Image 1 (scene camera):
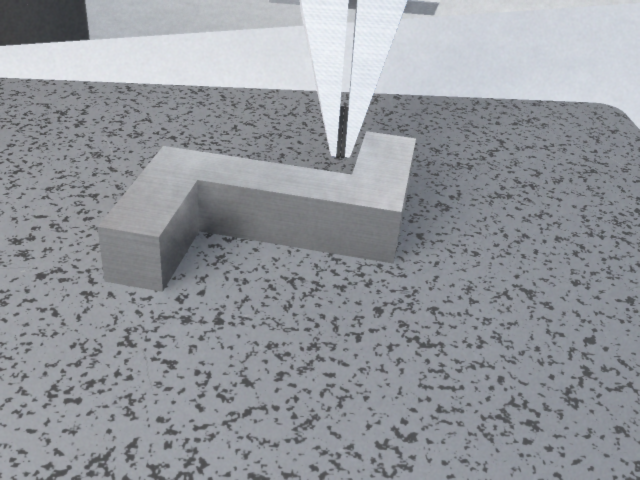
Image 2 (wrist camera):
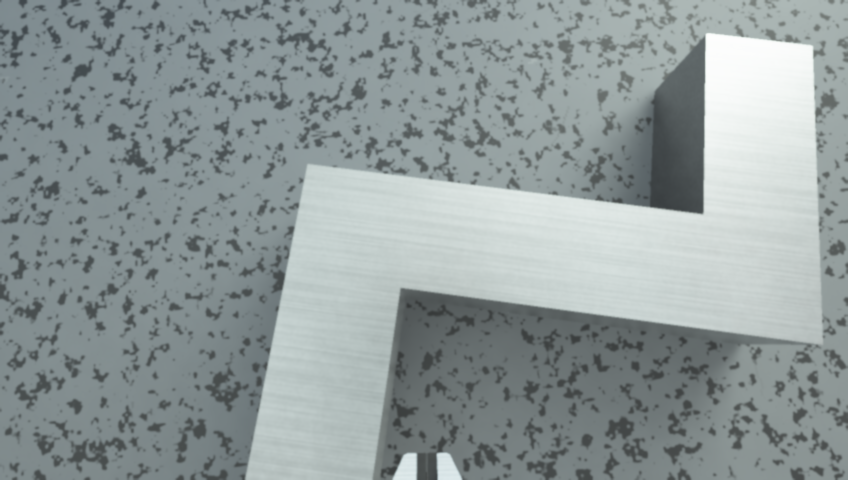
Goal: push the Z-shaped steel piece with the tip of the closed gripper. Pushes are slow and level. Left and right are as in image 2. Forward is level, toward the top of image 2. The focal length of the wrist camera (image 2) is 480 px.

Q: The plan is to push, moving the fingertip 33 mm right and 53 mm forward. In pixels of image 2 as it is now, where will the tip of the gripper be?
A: (547, 253)

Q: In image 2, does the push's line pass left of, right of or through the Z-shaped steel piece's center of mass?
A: Through it

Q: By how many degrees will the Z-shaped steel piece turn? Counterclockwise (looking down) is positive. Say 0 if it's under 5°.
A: 0
